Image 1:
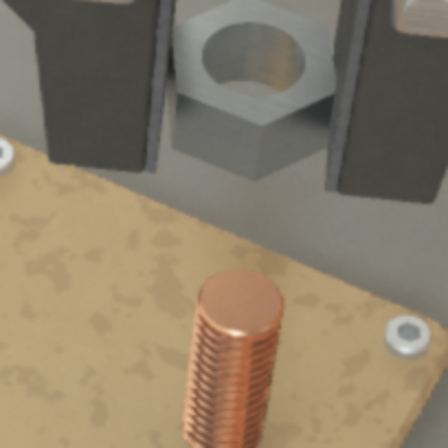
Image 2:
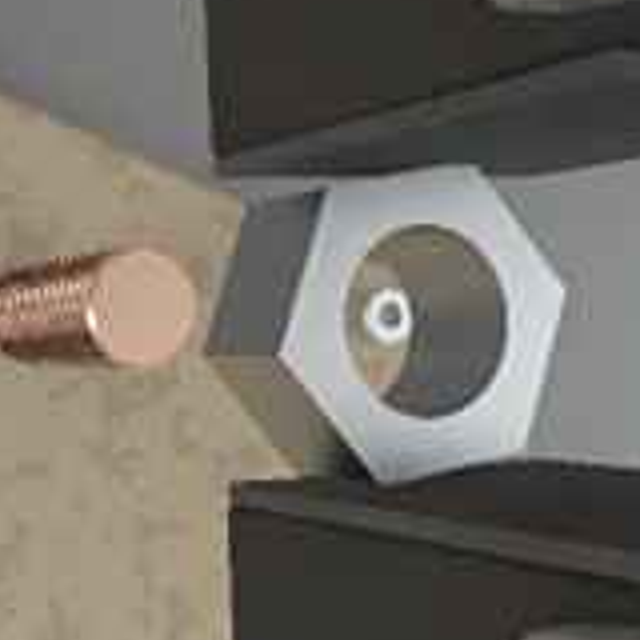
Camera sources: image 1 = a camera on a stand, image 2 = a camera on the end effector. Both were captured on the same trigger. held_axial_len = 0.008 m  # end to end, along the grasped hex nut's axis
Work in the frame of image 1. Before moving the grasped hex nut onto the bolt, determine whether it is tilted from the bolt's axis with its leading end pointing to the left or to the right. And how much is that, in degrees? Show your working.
Leading end at (245, 117)
10 mm back along its center line: (255, 48)
If it were straight, that would be at (255, 48)
The difference has a component of 0.0 px to the right
At about 10.03 px/mm, that's 0.0 / 10.03 = 0.0 mm
Its back end leans asin(0.0 / 10) = 0° that way
So: 0 degrees
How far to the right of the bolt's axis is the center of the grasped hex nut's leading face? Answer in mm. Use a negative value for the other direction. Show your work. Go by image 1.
Leading end at (245, 117), bolt at (241, 300)
Gap along the axis ≈ 27.8 mm
Pushed straight on, it lands at (222, 288)
Its miss has a component of 19.5 px to the left
Scale that way ≈ 8.99 px/mm
Offset = 19.5 / 8.99 = 2.2 mm
So: -2.2
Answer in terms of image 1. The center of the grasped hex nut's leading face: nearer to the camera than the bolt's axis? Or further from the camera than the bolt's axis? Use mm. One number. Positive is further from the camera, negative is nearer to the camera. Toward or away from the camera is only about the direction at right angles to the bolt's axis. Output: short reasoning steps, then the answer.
Image 1: leading end at (245, 117), bolt at (241, 300)
Image 2: leading end at (335, 325), bolt at (144, 305)
Let g be the gap along the axis, d the offset away from image 1's camera, and s the offset to the right in image 1
s ≈ -2.2 mm
In image 1 it looks 18.8 mm out along the axis: 0.64 g + 0.77 d = 18.8
In image 2 it looks 11.1 mm out along the axis: 0.45 g - 0.89 d + 0.07 s = 11.1
Solving: g = 27.7 mm, d = 1.4 mm
So: 1.4
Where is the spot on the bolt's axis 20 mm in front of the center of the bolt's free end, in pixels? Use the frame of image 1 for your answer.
(258, 180)
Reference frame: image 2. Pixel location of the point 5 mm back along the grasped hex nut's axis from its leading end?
(387, 323)
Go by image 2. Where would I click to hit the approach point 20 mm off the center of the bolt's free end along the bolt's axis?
(283, 294)
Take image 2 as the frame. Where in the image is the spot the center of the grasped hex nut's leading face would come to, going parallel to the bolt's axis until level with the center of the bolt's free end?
(128, 333)
